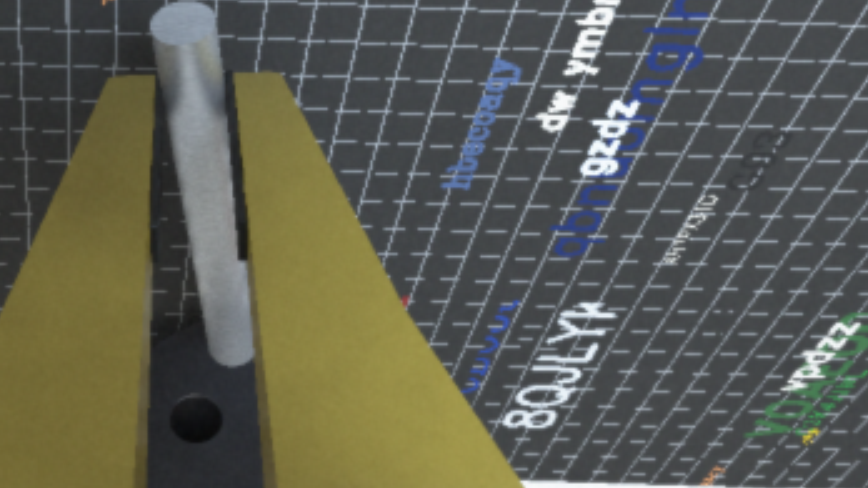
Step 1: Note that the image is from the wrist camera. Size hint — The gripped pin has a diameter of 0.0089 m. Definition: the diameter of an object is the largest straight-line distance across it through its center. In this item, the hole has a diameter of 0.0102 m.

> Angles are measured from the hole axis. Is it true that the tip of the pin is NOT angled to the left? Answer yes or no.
yes

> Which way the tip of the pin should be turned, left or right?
It should be turned to the left.

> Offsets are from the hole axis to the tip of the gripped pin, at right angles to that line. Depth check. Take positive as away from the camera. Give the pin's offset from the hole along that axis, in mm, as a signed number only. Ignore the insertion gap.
+1.5

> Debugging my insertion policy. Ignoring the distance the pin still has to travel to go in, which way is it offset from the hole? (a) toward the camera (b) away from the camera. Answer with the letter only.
b

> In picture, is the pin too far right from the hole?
Yes
